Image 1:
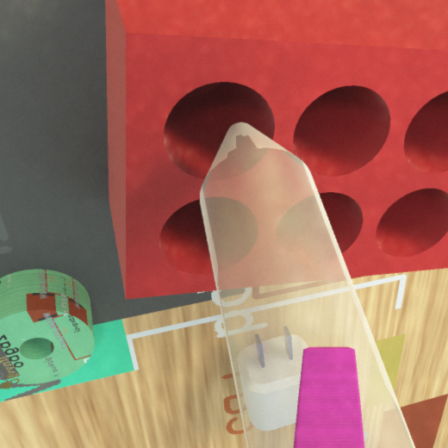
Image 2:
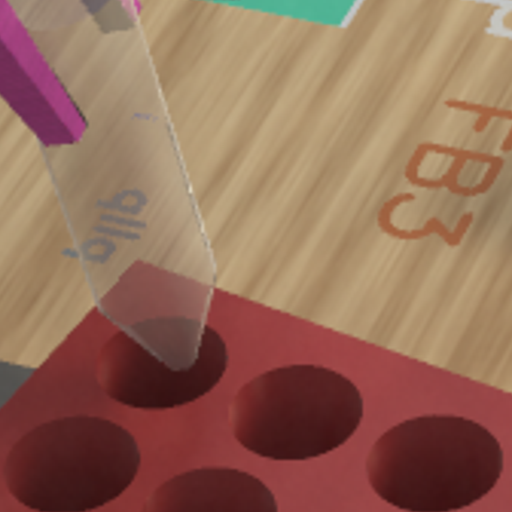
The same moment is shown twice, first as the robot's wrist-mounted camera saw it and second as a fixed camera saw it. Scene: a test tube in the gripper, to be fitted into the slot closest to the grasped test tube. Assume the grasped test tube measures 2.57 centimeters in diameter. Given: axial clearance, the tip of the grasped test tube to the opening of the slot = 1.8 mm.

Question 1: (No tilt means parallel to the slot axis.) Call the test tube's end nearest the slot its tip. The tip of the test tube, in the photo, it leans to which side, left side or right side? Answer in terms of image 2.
right
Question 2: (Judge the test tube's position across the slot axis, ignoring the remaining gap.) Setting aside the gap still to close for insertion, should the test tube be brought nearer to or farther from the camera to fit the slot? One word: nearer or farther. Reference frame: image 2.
farther
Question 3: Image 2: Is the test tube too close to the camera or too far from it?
Too close
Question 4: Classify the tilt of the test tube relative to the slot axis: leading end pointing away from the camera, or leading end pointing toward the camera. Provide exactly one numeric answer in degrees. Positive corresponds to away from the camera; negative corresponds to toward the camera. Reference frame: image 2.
2
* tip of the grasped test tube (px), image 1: (240, 133)
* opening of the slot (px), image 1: (220, 133)
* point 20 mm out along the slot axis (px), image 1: (240, 178)
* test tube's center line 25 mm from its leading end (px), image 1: (259, 199)
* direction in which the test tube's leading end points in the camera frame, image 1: [-0.26, -0.71, 0.66]
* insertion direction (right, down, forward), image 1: [-0.34, -0.64, 0.69]
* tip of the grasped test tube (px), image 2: (180, 359)
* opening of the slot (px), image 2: (161, 362)
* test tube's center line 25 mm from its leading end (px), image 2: (152, 274)
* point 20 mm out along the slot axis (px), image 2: (148, 291)
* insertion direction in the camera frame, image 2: [0.04, 0.67, 0.74]
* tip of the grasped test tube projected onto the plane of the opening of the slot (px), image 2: (182, 365)
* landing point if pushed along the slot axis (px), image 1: (238, 129)
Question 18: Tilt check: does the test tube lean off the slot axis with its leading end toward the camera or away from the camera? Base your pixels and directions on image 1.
toward
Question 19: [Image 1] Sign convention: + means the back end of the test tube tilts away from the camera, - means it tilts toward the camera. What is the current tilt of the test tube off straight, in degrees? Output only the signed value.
+3
